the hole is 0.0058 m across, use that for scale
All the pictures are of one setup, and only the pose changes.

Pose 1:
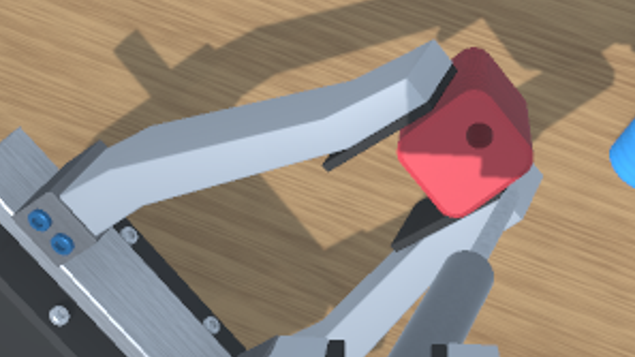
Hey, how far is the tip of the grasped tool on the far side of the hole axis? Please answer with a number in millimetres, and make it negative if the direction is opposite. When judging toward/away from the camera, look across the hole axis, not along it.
+1.0
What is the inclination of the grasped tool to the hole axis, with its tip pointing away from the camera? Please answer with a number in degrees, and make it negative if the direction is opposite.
-1
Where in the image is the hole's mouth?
(479, 135)
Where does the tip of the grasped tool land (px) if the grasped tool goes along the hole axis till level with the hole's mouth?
(511, 138)
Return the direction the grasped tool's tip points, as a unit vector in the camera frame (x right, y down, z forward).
[0.24, -0.35, 0.91]

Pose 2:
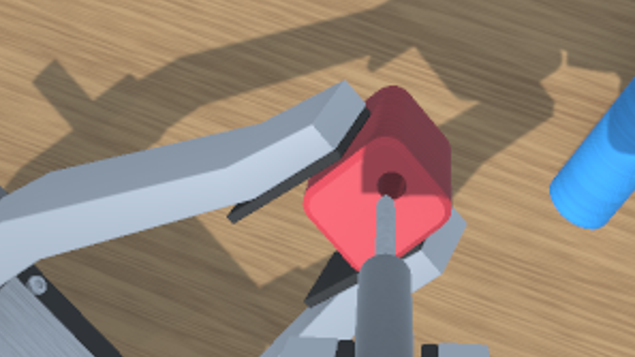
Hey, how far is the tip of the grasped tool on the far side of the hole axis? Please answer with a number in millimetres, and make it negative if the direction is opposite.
+1.0
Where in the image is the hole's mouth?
(391, 185)
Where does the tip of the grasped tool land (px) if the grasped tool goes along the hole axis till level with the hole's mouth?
(386, 190)
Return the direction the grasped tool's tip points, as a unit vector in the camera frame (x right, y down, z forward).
[-0.05, -0.33, 0.94]

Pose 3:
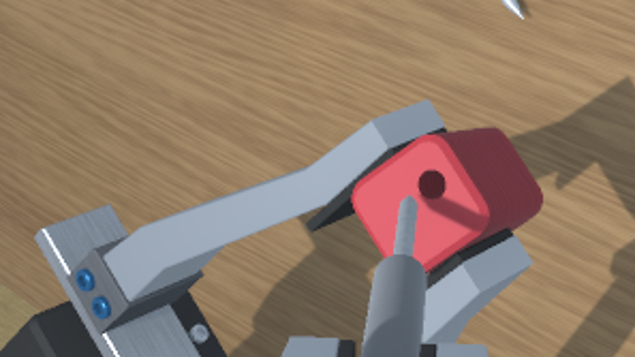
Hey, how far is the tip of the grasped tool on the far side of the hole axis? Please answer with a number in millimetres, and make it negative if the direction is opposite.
+3.7
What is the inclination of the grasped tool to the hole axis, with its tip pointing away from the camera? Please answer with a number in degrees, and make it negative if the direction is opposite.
+16
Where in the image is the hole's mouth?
(432, 184)
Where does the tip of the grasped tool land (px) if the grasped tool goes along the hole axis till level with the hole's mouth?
(415, 194)
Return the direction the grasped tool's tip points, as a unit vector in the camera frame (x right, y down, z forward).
[0.00, -0.32, 0.95]

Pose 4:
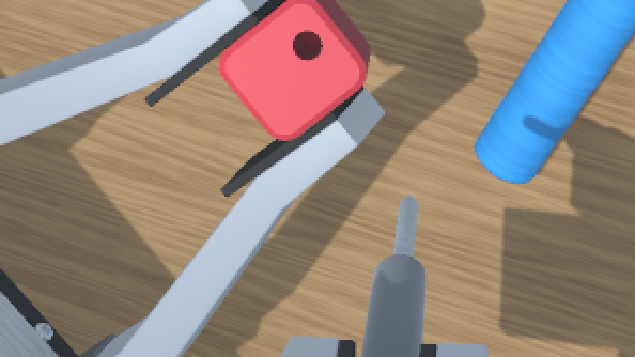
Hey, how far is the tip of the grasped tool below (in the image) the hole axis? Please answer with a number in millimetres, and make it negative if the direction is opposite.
+27.5
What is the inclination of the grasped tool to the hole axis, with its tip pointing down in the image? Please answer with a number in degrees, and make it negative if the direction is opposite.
-9
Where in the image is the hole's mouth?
(307, 45)
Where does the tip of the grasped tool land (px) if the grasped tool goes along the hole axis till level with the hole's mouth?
(409, 183)
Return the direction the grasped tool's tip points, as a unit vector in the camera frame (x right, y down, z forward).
[0.00, -0.32, 0.95]

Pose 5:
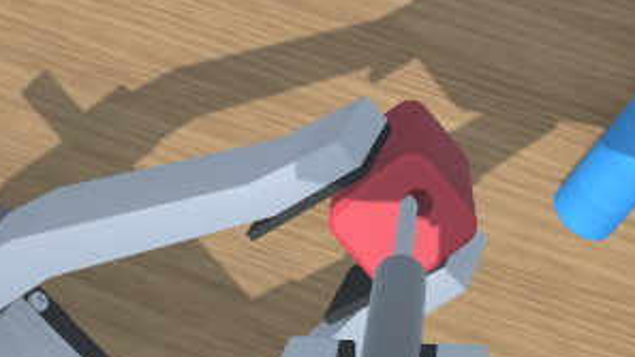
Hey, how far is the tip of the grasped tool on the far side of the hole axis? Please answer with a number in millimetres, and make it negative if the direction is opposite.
-1.5
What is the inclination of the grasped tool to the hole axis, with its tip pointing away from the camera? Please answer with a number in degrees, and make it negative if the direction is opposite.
0
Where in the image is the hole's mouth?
(418, 202)
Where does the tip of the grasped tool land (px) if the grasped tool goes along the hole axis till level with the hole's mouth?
(409, 195)
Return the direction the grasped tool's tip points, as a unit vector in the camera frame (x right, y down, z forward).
[0.00, -0.32, 0.95]

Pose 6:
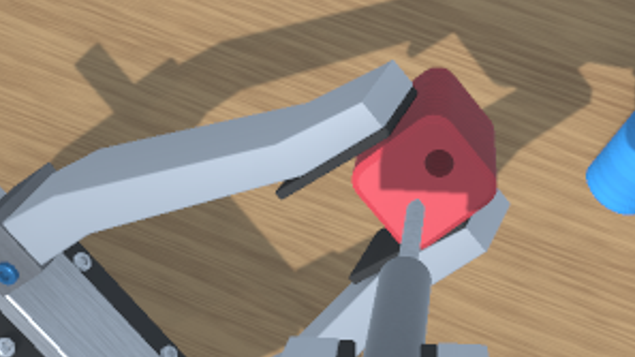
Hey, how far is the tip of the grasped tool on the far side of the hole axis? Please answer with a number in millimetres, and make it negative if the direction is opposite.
+4.5
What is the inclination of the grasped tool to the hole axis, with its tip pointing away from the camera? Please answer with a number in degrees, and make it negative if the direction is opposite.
0
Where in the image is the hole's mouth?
(439, 163)
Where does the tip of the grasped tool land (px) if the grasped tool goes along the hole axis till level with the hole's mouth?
(419, 183)
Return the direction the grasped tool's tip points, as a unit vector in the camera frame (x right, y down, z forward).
[0.02, -0.32, 0.95]

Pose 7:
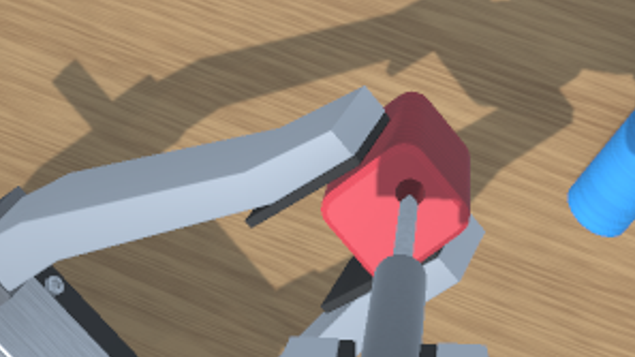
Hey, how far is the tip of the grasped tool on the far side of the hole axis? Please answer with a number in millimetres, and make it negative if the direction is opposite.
0.0
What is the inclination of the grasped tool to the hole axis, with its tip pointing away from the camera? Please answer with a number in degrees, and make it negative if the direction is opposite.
0
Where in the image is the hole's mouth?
(410, 192)
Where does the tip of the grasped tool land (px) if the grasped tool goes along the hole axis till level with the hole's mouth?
(410, 192)
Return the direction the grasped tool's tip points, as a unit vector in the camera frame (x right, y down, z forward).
[0.00, -0.32, 0.95]

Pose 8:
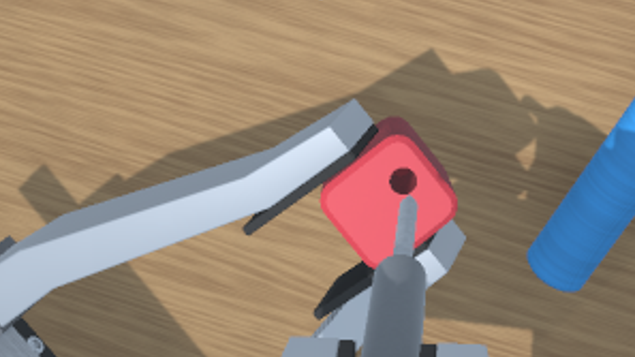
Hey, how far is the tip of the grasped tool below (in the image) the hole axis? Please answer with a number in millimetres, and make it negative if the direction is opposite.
-1.0
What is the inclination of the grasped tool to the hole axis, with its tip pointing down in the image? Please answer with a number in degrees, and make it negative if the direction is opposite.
-11
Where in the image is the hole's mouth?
(403, 181)
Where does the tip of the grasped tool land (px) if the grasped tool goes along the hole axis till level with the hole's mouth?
(405, 176)
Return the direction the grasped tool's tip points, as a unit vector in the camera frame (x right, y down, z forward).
[0.00, -0.32, 0.95]
